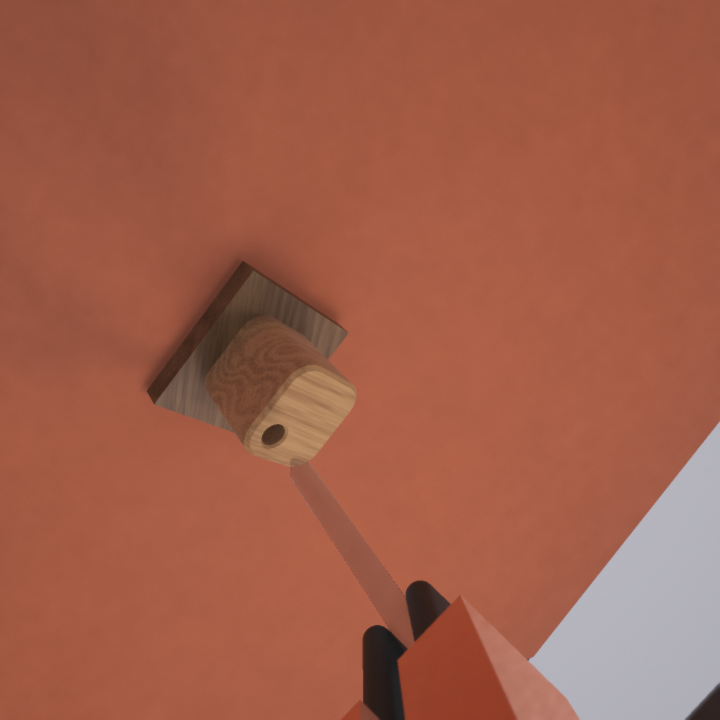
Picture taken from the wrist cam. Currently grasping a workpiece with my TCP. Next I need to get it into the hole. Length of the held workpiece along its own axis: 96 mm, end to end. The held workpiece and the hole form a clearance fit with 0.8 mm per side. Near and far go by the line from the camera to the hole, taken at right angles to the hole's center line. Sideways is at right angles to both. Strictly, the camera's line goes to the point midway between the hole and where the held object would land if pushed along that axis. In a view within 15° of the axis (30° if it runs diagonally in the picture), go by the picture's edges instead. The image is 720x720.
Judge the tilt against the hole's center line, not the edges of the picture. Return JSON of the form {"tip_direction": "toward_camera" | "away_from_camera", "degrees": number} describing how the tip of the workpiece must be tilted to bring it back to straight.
{"tip_direction": "toward_camera", "degrees": 8.5}
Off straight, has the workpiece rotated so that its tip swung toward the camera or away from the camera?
Away from the camera
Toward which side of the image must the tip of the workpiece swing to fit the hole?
Left
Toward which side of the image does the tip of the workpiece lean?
Right
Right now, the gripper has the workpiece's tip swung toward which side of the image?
Right
